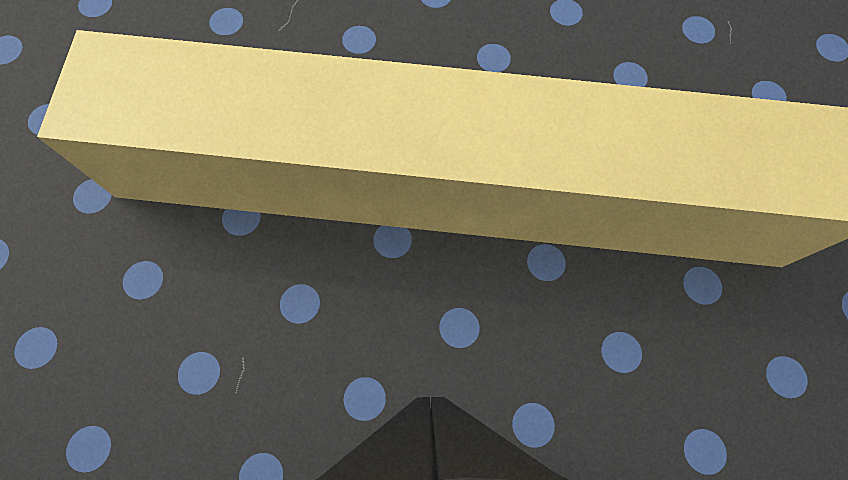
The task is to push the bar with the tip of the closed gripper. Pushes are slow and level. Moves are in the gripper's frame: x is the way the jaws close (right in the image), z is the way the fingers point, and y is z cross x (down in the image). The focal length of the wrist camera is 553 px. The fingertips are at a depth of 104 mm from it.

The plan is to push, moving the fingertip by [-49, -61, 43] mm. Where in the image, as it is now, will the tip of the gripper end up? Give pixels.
[210, 70]

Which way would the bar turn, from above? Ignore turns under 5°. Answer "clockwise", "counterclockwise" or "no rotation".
clockwise
